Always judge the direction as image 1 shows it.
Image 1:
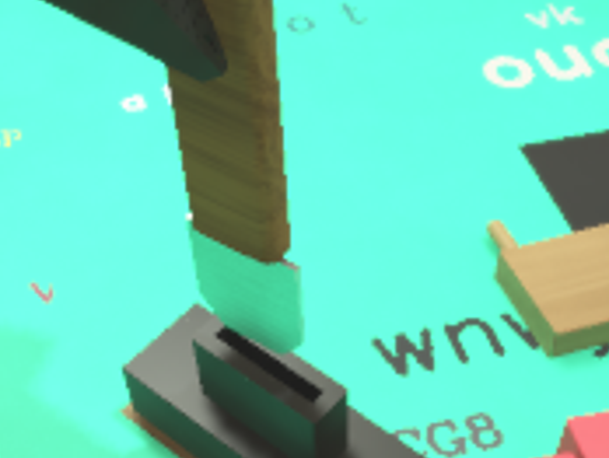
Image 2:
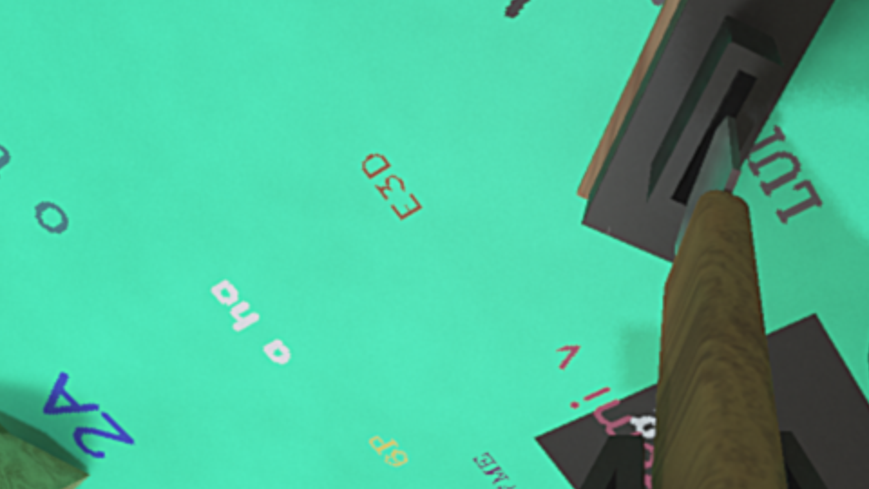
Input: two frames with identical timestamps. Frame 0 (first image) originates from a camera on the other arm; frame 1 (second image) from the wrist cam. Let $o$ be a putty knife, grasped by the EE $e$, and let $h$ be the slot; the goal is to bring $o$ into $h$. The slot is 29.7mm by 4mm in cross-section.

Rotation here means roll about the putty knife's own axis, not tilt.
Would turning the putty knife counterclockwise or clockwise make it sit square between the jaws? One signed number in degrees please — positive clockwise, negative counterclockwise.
-21
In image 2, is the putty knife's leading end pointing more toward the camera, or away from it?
away
